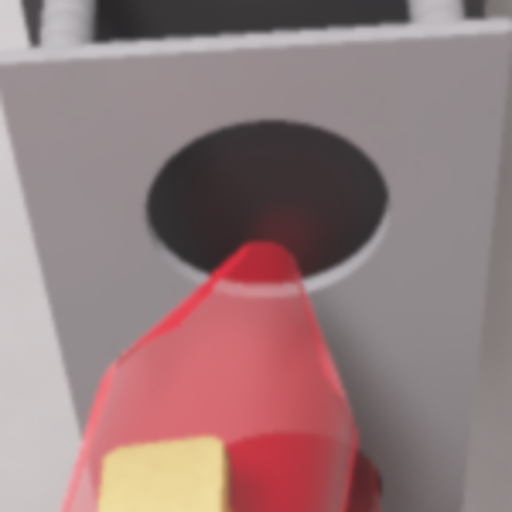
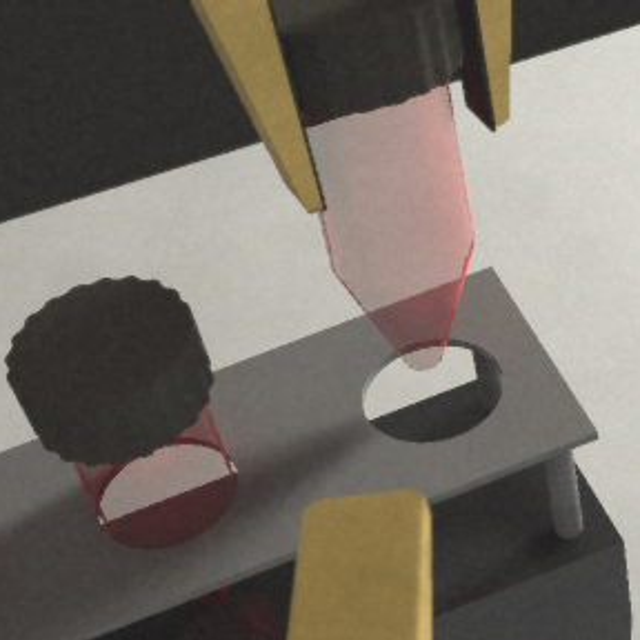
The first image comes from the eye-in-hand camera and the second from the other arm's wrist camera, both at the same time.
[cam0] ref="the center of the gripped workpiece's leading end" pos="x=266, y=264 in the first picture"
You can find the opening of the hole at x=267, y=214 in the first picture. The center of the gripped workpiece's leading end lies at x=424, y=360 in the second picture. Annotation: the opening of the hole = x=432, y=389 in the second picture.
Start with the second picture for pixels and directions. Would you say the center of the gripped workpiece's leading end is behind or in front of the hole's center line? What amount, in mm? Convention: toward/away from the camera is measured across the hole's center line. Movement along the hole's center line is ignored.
0 mm

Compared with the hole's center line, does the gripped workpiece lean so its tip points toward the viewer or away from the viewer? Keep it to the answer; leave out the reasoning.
toward

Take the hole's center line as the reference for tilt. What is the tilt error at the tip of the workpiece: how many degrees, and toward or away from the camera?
11.5° toward the camera

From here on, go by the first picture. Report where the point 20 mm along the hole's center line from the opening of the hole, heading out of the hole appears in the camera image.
x=272, y=368

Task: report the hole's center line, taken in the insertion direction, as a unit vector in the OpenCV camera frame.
[0.00, -0.81, 0.59]

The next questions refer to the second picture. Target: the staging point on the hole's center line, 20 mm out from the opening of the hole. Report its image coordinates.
x=412, y=302

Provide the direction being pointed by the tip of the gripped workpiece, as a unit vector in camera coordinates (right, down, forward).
[0.17, 0.77, 0.62]

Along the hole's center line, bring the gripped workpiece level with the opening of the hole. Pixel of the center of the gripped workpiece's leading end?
x=430, y=388

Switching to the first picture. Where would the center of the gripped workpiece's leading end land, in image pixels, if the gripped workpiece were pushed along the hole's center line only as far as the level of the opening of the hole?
x=264, y=215

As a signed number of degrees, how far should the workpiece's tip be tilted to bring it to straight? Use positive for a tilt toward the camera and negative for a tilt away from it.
+3.4°

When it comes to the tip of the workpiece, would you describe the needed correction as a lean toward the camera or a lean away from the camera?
Toward
